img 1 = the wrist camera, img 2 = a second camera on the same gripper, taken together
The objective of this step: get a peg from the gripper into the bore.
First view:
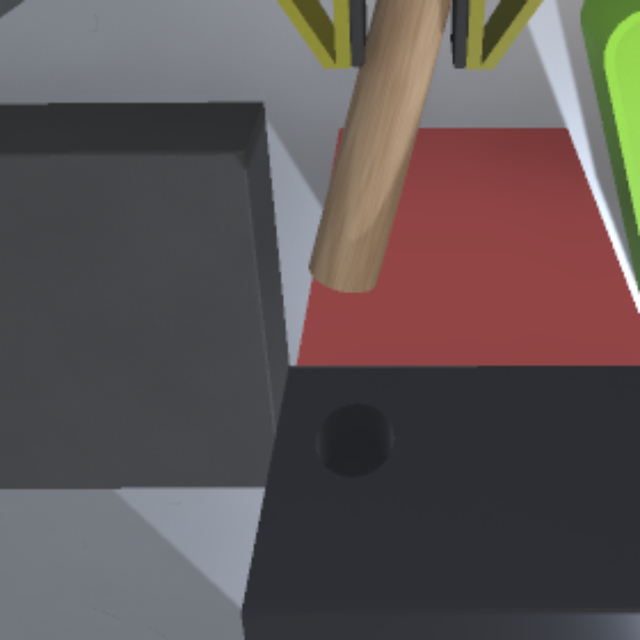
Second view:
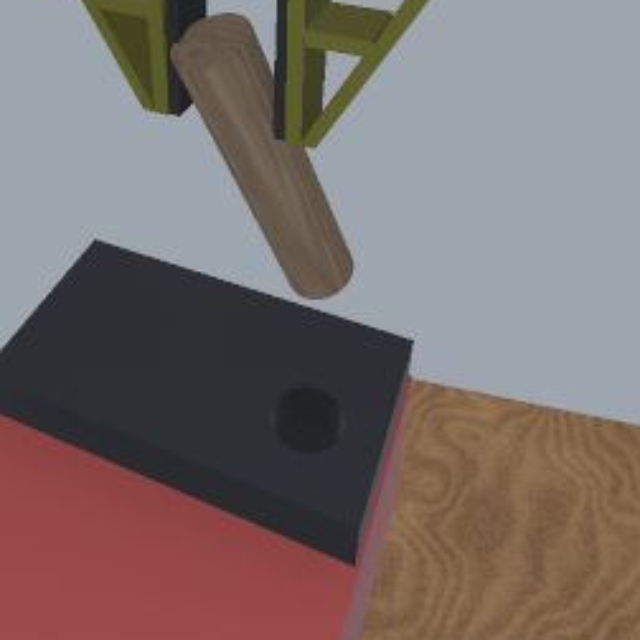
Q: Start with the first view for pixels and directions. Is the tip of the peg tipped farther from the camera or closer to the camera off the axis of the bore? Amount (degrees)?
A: 14° closer
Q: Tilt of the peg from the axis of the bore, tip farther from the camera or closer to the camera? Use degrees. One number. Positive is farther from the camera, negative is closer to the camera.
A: -14
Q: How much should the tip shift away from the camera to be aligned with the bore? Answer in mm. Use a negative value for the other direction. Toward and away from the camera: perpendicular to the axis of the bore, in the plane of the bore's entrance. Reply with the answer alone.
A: 0.3
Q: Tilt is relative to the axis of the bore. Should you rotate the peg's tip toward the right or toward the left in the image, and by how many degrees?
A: Toward the right, 16°
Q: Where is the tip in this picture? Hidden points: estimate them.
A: (343, 272)
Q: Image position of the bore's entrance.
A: (355, 438)
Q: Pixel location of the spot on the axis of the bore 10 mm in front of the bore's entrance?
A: (353, 390)
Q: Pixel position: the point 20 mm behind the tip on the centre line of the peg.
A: (379, 132)
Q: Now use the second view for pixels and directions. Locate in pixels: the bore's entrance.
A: (307, 418)
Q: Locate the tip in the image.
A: (320, 269)
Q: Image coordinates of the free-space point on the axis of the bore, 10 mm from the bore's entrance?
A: (309, 376)
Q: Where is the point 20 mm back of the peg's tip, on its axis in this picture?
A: (275, 176)
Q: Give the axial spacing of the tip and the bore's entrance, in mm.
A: 32.3
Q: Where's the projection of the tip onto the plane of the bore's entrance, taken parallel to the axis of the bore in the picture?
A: (311, 418)
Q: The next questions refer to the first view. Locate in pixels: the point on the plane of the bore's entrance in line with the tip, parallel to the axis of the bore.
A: (351, 440)
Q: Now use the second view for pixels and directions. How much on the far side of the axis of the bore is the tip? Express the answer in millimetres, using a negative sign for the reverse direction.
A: 0.2
